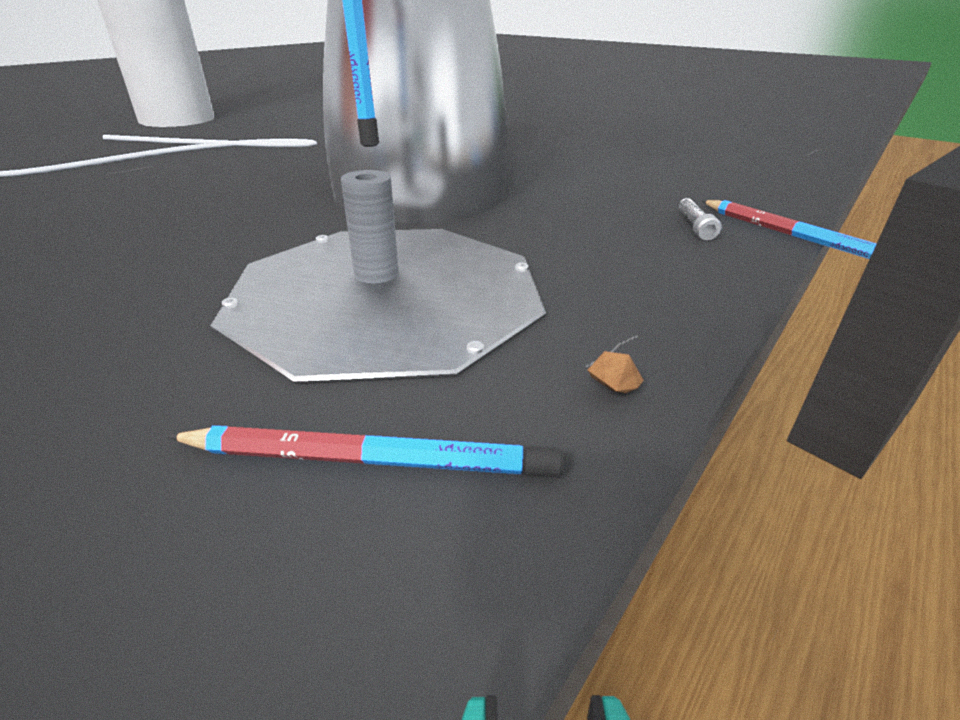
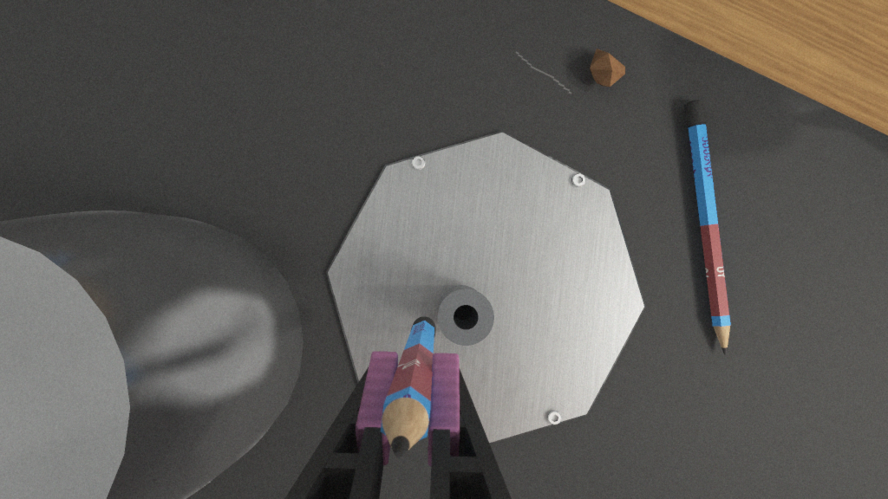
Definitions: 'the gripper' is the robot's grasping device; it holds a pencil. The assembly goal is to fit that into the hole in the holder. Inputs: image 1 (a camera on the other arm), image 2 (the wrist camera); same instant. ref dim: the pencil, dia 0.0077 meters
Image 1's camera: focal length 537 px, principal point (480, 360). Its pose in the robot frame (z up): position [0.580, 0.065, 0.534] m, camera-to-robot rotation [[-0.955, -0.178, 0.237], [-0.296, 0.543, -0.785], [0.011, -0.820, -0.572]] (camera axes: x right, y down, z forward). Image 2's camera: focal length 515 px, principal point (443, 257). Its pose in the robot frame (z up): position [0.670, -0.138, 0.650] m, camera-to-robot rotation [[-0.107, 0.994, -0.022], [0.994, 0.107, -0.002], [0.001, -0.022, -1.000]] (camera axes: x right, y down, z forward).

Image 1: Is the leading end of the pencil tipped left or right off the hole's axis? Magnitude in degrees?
right, 1°
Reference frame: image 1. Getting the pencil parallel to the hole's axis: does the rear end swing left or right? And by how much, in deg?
right, 1°
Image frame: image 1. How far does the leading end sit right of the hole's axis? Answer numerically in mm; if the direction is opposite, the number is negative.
2.9
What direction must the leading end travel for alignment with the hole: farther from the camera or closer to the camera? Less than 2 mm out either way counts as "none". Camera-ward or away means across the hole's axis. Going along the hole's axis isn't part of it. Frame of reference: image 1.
closer
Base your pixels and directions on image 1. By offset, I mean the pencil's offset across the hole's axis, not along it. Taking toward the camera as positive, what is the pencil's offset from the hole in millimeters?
-14.1 mm
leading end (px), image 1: (370, 145)
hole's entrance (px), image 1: (366, 177)
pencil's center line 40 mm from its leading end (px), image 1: (355, 31)
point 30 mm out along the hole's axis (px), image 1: (356, 93)
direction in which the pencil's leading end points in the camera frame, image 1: [0.01, 0.82, 0.58]
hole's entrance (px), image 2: (465, 317)
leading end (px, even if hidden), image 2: (424, 327)
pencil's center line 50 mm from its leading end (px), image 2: (418, 357)
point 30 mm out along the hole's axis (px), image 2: (470, 327)
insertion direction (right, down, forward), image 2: [0.00, 0.02, 1.00]
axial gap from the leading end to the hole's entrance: 8.6 mm
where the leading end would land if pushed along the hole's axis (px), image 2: (424, 324)
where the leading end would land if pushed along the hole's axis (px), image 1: (372, 166)
